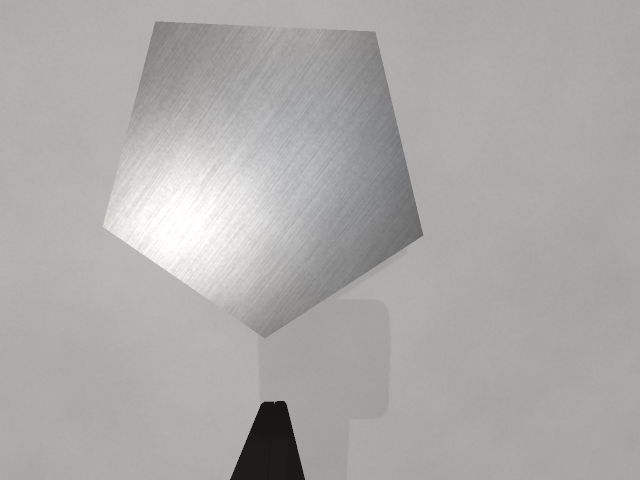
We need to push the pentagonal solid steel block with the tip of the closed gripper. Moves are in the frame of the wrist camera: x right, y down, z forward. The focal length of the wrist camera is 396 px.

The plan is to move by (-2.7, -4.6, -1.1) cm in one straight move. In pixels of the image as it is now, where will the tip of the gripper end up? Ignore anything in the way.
(161, 236)

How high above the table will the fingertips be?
1.4 cm

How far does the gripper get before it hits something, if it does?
About 3.5 cm
